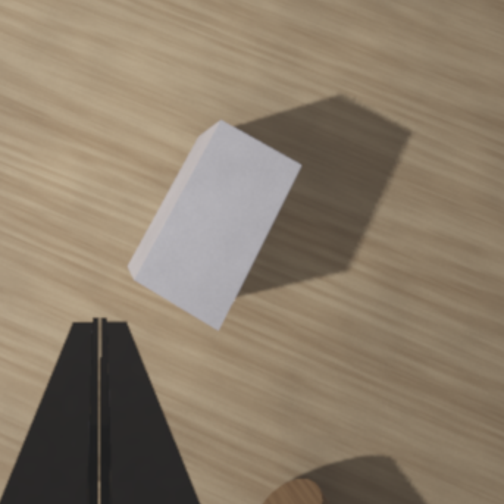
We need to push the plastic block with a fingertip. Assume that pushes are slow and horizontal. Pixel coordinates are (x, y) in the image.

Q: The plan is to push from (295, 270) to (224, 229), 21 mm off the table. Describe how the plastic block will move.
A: It slides along with almost no turn.

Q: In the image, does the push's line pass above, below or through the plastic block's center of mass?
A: Through it

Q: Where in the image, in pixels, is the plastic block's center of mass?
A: (207, 220)

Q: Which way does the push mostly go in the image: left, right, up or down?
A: left
